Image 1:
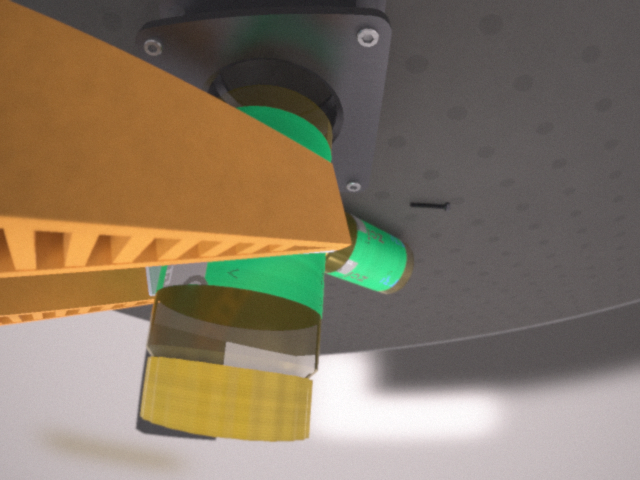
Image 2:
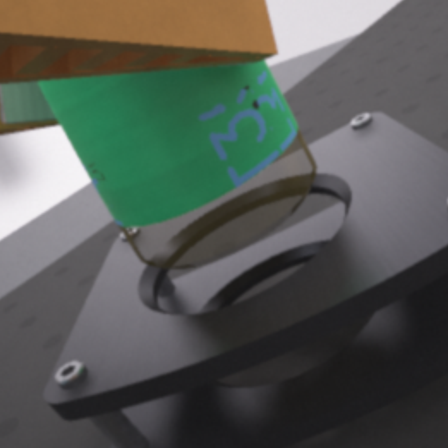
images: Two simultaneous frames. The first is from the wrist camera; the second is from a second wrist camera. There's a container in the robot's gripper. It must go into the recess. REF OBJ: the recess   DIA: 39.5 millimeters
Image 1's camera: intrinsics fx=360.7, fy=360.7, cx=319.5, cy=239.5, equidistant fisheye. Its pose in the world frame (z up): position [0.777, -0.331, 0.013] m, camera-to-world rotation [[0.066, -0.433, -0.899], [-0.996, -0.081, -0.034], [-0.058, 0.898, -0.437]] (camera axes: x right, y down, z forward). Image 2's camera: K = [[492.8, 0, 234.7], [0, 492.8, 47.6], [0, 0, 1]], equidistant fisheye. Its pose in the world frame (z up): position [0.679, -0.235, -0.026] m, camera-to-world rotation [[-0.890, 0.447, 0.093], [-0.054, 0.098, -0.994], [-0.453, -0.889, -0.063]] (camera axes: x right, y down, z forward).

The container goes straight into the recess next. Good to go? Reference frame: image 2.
Yes. It's lined up and straight, so push it straight in.
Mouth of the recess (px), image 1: (269, 117)
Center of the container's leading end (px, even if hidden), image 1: (268, 128)
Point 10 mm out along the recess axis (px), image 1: (264, 142)
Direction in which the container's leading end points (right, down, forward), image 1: [0.06, -0.90, 0.44]
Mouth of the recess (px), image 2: (240, 236)
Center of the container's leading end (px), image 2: (229, 214)
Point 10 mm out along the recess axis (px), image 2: (215, 191)
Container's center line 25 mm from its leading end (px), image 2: (163, 94)
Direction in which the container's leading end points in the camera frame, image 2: [0.45, 0.89, 0.07]
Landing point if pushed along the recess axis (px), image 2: (241, 235)
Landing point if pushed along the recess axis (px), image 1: (271, 117)
